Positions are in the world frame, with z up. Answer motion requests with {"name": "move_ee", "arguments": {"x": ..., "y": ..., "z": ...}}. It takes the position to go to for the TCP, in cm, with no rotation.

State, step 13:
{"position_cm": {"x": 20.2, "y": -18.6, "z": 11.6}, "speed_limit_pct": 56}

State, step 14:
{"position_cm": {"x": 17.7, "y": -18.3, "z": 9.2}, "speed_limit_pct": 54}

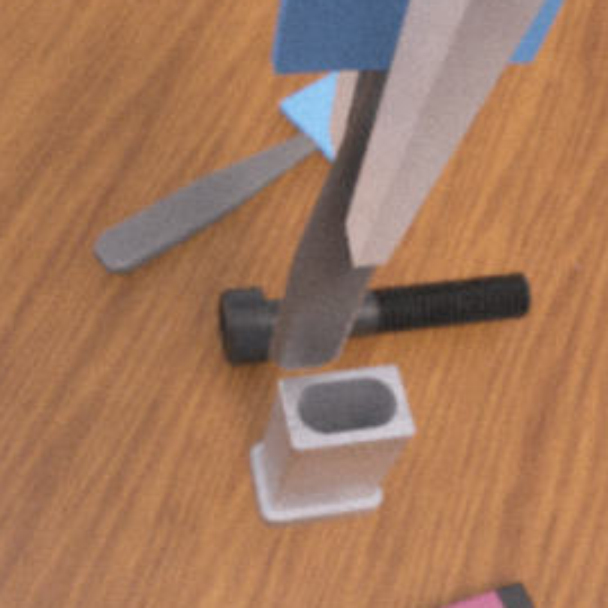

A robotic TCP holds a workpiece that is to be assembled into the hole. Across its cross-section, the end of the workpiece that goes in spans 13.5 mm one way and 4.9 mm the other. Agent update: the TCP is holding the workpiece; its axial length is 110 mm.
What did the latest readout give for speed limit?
54%

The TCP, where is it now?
{"x": 17.7, "y": -18.3, "z": 9.2}

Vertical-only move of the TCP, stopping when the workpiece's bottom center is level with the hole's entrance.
{"name": "move_ee", "arguments": {"x": 17.7, "y": -18.3, "z": 8.8}}

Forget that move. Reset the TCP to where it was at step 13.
{"name": "move_ee", "arguments": {"x": 20.2, "y": -18.6, "z": 11.6}}
